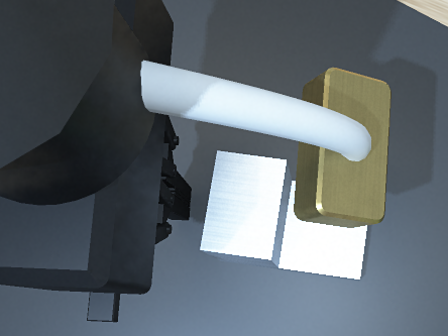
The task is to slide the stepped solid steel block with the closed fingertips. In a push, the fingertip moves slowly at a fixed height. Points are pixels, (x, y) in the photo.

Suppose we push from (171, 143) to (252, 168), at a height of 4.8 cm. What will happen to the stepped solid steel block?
It slides, and turns clockwise by about 15° (seen from above).

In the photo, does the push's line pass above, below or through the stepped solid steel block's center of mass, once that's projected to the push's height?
Above it

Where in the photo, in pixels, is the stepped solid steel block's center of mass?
(266, 217)

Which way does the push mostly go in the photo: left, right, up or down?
right
